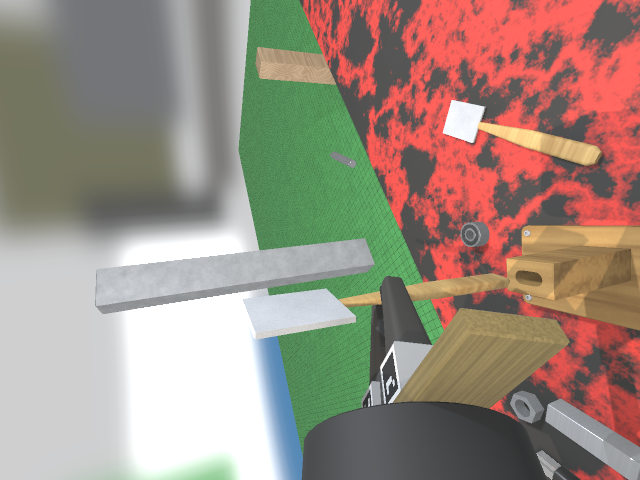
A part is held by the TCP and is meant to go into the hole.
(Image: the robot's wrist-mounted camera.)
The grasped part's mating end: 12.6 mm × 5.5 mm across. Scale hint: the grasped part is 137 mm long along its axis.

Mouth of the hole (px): [528, 278]
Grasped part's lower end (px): [503, 279]
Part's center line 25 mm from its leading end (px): [468, 284]
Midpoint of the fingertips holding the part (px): [385, 293]
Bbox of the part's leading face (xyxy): [497, 275, 509, 284]
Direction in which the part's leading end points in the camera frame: [0.93, -0.06, 0.37]
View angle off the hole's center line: 37°
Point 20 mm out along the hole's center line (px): [501, 283]
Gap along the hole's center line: 11.1 mm
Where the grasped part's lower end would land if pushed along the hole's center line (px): [518, 276]
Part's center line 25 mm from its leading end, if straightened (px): [468, 286]
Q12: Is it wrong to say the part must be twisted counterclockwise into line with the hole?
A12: No
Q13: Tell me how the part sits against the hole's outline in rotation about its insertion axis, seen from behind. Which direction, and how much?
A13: Clockwise, 10 degrees
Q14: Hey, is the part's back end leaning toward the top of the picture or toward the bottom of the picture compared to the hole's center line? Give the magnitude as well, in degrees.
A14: Up, 2°
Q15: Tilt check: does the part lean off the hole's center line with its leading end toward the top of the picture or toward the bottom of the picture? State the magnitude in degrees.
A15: Down, 2°
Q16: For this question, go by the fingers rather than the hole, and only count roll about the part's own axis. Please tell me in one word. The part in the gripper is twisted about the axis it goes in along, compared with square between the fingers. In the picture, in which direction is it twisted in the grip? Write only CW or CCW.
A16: CCW
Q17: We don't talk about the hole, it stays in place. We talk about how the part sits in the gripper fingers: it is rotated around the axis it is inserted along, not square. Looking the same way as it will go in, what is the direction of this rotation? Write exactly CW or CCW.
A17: CCW
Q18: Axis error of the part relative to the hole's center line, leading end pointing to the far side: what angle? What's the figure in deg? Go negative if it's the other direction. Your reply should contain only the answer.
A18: 1
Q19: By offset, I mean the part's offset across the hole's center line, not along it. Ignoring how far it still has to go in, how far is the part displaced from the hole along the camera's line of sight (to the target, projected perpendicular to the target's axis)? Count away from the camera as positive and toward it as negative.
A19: +5.6 mm
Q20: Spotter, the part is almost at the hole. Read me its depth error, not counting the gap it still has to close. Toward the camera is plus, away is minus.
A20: -5.6 mm
